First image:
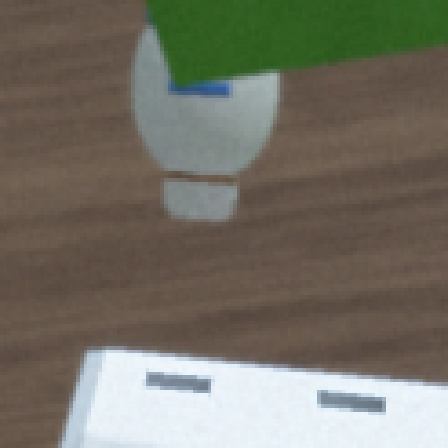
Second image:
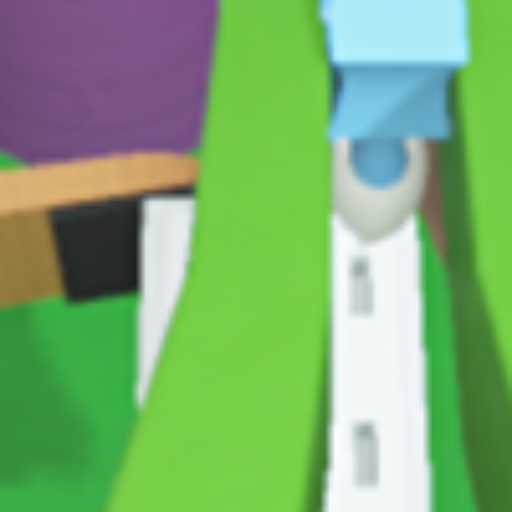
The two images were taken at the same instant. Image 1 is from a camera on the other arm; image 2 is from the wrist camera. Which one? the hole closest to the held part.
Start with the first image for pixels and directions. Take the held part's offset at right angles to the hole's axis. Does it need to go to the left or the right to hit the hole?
left
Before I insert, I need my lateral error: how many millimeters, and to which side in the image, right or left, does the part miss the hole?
1 mm, right
